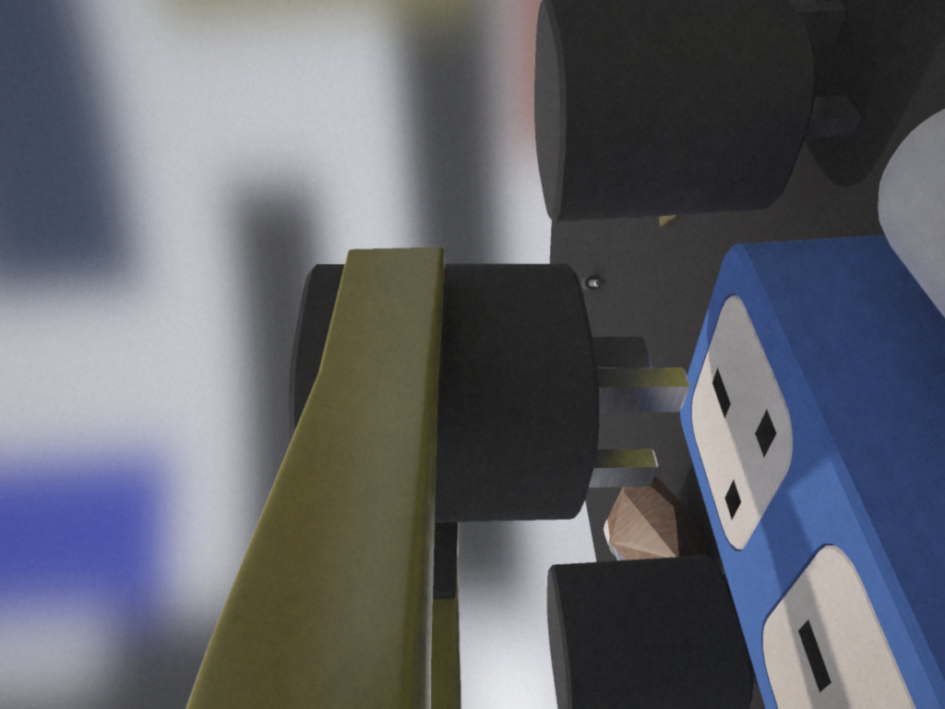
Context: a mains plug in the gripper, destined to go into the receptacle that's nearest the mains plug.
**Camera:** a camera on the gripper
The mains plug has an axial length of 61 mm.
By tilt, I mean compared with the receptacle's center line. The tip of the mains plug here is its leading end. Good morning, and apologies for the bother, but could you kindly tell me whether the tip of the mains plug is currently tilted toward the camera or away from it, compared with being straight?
Away
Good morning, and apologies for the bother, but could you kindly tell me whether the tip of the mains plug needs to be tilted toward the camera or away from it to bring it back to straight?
Toward
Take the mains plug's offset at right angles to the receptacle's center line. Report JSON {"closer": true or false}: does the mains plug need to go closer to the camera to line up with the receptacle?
{"closer": false}
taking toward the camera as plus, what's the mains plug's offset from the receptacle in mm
+4 mm
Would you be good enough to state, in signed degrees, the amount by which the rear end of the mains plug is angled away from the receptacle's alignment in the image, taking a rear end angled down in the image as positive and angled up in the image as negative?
-3°
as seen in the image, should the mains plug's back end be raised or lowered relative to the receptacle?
it should be lowered.
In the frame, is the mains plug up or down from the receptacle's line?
It's up from the line in the frame.
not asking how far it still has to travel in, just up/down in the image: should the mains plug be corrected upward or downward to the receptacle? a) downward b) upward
a
